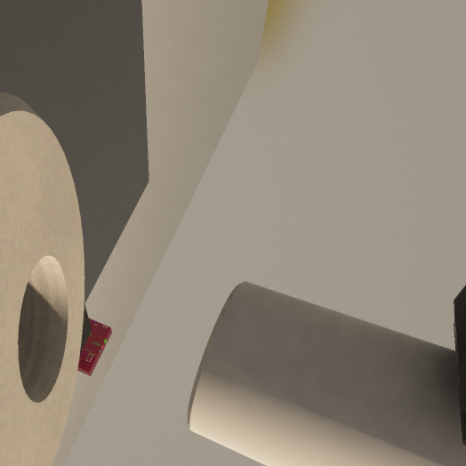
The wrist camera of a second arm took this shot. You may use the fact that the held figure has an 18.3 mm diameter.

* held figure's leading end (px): [215, 354]
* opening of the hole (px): [45, 328]
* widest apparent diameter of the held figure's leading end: 149 px
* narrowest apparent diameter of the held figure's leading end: 21 px
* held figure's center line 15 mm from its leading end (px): [355, 409]
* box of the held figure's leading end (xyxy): [187, 284, 242, 424]
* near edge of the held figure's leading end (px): [204, 351]
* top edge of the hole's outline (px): [52, 256]
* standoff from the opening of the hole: 20.7 mm
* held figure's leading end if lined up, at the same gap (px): [215, 344]
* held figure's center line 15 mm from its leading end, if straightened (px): [361, 368]
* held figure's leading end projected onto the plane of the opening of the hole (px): [48, 337]
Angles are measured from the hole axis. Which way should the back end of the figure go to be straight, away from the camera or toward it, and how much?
Away from the camera, 4 degrees.
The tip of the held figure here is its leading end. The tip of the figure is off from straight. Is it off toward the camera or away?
away
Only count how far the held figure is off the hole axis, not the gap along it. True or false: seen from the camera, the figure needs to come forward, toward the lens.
True
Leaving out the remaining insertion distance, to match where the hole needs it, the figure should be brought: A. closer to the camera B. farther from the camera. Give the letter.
A
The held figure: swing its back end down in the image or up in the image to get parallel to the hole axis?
up
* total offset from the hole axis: 1.7 mm
